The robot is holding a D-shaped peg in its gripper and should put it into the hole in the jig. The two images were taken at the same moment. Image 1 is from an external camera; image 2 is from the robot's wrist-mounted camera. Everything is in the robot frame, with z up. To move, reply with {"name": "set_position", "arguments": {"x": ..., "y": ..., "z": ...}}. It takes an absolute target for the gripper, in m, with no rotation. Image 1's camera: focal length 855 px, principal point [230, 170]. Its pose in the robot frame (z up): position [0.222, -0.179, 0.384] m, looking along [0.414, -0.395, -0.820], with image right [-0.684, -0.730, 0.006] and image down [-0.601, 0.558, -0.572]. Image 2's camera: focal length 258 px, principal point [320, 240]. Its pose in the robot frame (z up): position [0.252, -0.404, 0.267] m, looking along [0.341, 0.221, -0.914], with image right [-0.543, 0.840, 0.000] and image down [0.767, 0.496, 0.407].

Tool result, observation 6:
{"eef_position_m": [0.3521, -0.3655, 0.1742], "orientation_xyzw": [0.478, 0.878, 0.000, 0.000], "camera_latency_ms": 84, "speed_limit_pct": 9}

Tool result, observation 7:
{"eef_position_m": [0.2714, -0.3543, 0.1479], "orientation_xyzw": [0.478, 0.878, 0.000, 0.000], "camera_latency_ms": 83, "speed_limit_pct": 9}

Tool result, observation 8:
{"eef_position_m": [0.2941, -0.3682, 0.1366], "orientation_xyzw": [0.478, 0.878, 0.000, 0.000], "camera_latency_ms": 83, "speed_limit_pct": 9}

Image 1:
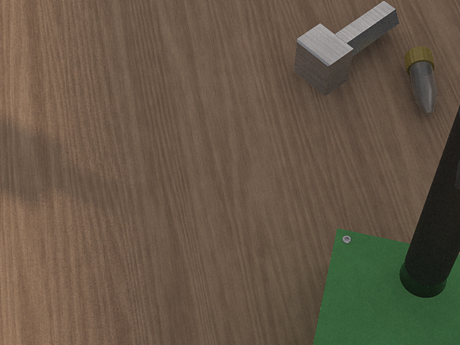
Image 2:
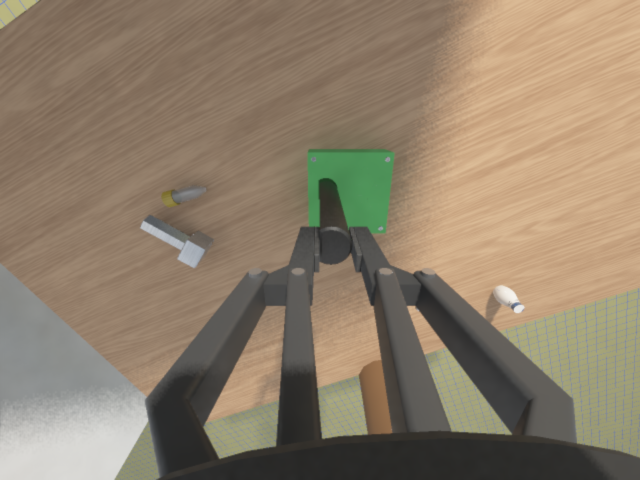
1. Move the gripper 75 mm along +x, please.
{"name": "set_position", "arguments": {"x": 0.3691, "y": -0.3682, "z": 0.1366}}
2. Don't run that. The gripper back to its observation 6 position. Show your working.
Now at [0.2941, -0.3682, 0.1366]
Move by [0.0580, 0.0027, 0.0376]
x: 0.2941 + 0.0580 = 0.3521
y: -0.3682 + 0.0027 = -0.3655
z: 0.1366 + 0.0376 = 0.1742
Final answer: {"name": "set_position", "arguments": {"x": 0.3521, "y": -0.3655, "z": 0.1742}}
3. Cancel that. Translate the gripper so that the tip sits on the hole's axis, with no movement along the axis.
{"name": "set_position", "arguments": {"x": 0.2941, "y": -0.3686, "z": 0.1366}}
